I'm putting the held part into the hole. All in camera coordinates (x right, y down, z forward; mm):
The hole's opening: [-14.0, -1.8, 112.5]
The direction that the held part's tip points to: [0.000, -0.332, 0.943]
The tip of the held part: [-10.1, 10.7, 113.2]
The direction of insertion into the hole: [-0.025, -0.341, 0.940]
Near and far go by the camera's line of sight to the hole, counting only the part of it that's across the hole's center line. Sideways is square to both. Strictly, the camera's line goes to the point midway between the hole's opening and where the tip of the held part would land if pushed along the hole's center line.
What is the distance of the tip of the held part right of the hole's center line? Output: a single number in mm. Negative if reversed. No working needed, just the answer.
6

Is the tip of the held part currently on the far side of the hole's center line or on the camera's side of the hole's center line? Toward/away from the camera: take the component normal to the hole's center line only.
far side

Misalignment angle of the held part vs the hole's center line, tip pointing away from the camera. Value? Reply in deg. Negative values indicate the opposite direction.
0

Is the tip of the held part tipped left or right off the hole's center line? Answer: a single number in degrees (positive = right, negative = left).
2
